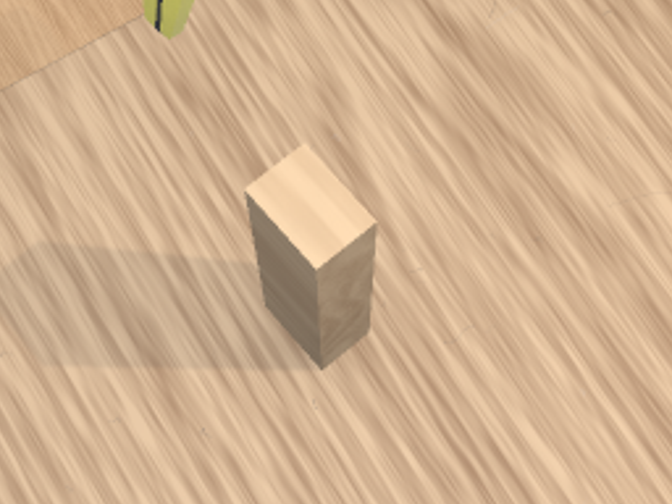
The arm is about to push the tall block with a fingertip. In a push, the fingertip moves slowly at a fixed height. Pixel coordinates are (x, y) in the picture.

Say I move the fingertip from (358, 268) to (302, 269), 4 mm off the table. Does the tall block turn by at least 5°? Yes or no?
Yes
